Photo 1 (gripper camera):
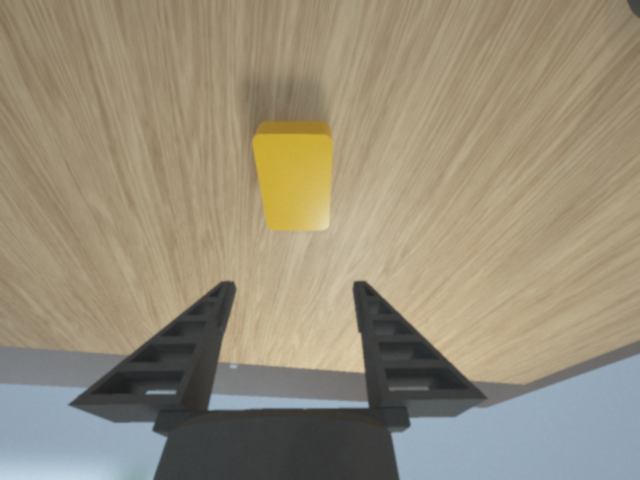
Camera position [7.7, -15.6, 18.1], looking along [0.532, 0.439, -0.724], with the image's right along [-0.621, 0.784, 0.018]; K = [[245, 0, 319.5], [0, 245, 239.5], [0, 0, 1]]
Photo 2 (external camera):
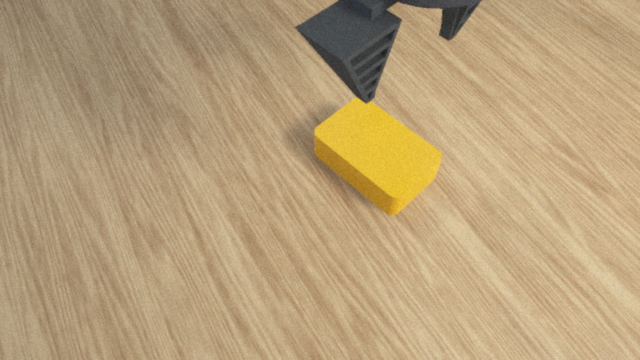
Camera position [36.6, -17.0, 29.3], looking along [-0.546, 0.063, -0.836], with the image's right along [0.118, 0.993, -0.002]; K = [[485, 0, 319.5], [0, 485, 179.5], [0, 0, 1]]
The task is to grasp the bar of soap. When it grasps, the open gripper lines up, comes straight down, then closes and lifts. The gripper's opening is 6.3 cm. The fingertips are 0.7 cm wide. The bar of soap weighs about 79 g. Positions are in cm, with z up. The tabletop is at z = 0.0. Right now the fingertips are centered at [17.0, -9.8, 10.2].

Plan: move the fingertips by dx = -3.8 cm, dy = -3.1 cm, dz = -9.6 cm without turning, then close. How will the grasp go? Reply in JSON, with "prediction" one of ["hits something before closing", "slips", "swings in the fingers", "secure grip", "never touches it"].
{"prediction": "secure grip"}

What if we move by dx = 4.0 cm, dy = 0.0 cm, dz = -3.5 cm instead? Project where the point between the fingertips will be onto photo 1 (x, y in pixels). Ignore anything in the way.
[266, 271]

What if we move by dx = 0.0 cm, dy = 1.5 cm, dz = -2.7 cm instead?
[316, 258]
